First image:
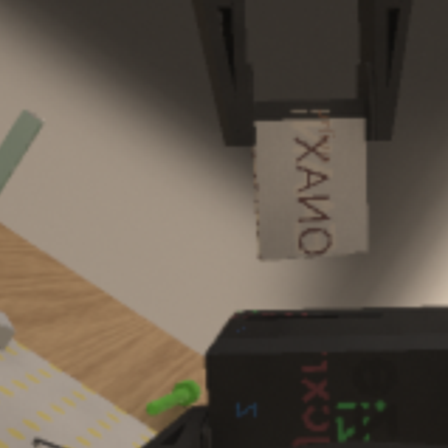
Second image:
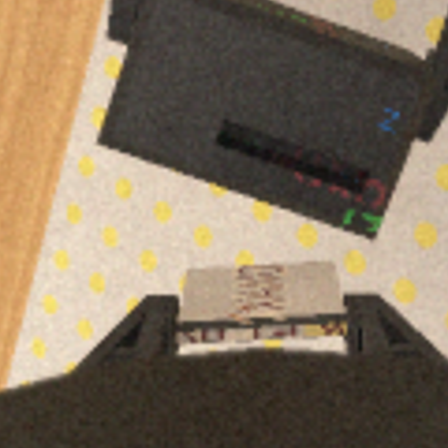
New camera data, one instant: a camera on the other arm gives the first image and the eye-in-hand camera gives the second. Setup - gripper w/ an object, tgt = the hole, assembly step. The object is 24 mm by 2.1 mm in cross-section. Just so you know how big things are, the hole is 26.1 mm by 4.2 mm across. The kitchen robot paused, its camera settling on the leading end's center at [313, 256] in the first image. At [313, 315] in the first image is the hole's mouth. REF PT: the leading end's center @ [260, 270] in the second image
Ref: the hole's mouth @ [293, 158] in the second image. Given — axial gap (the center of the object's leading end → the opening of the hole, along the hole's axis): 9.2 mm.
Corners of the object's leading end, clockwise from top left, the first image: [258, 260], [364, 251], [368, 252], [261, 261]
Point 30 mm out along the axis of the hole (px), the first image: [307, 159]
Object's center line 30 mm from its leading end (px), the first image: [308, 110]
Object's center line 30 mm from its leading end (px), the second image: [261, 328]
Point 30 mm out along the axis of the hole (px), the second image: [299, 197]
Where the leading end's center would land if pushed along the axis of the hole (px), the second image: [260, 255]
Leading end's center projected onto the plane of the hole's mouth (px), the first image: [315, 299]
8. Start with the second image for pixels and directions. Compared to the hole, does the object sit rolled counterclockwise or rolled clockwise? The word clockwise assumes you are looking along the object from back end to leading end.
Counterclockwise
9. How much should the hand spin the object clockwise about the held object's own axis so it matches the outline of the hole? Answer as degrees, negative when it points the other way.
23.1
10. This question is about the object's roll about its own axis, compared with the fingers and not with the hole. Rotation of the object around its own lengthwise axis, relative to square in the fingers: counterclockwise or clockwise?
Counterclockwise
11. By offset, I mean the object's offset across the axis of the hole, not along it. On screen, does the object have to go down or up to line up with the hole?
Up
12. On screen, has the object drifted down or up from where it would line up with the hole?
Down
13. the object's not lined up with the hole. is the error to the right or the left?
to the left
